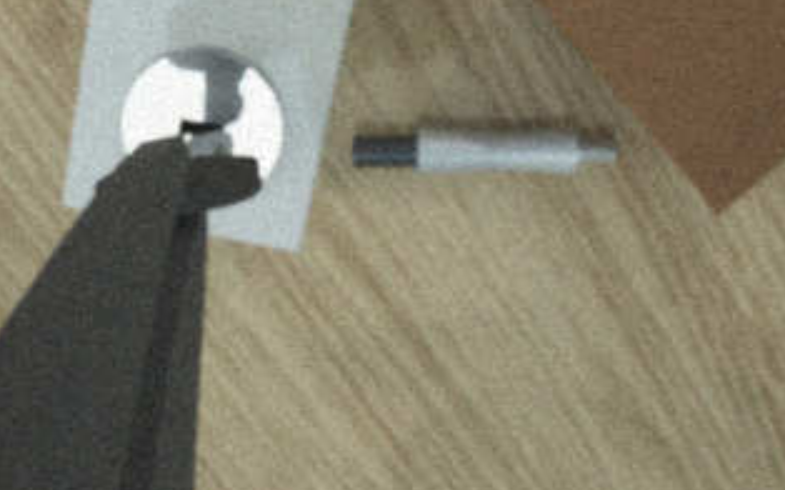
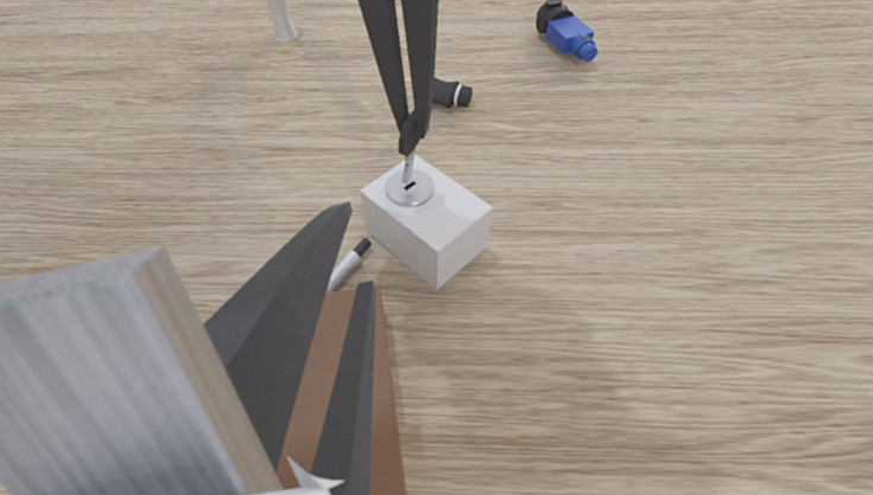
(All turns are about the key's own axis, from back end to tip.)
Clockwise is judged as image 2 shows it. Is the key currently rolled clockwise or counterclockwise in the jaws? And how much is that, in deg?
Clockwise, 6°

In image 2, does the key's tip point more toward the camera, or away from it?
Away

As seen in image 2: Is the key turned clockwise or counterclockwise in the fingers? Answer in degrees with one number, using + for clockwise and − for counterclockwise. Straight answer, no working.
6
